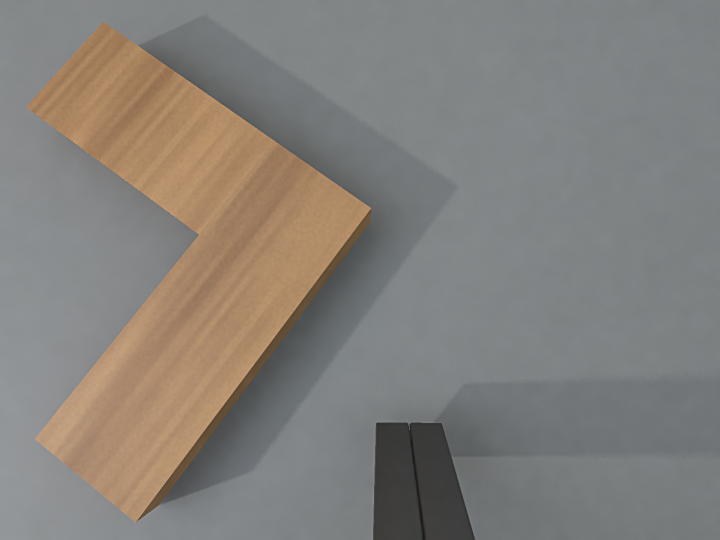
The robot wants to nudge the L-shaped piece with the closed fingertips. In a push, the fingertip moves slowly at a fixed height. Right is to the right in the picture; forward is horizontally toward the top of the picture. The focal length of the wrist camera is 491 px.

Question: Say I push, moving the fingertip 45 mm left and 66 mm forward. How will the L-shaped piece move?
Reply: It slides, and turns counterclockwise by about 35° (seen from above).

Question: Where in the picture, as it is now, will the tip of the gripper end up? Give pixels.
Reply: [210, 151]

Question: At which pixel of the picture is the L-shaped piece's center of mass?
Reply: [193, 245]
